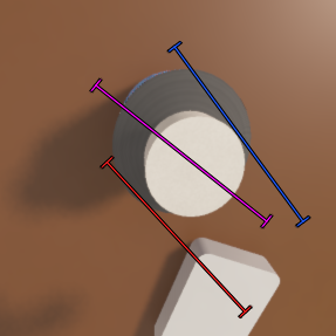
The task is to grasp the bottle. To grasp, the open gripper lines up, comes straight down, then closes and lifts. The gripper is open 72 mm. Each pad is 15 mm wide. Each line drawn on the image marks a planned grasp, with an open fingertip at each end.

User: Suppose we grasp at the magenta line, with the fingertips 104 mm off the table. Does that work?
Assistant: Yes.
